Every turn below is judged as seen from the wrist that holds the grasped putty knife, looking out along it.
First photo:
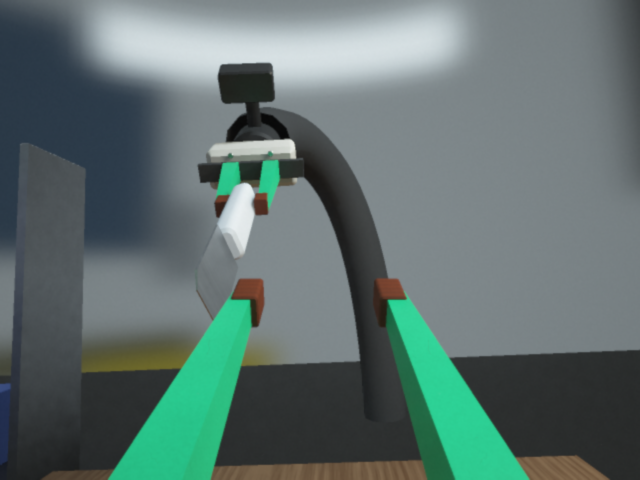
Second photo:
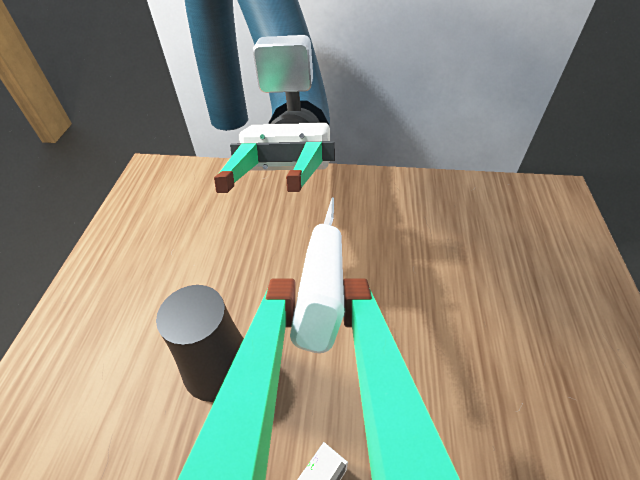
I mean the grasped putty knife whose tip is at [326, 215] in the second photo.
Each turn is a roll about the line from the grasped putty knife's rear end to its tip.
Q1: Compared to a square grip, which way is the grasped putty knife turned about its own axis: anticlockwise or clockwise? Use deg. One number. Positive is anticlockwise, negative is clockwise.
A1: -16.3
